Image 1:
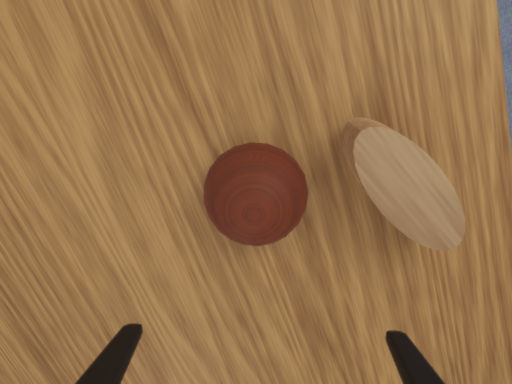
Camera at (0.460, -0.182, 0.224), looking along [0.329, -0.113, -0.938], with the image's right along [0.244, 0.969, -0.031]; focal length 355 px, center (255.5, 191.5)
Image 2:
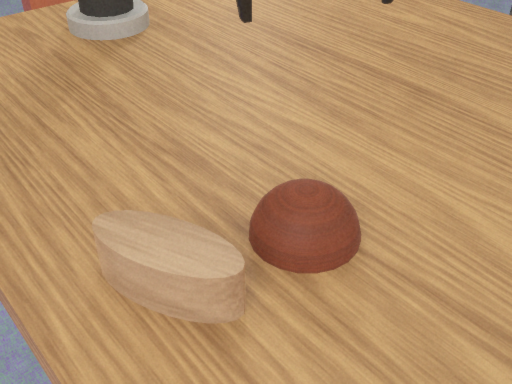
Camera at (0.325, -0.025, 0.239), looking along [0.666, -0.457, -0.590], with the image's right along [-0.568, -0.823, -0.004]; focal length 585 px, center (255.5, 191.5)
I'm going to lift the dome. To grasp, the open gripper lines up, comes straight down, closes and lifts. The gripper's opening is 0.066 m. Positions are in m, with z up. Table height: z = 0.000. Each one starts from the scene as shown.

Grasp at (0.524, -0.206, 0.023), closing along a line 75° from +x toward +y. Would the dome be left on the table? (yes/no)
yes

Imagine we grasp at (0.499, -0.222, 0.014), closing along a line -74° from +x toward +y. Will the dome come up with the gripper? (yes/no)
no
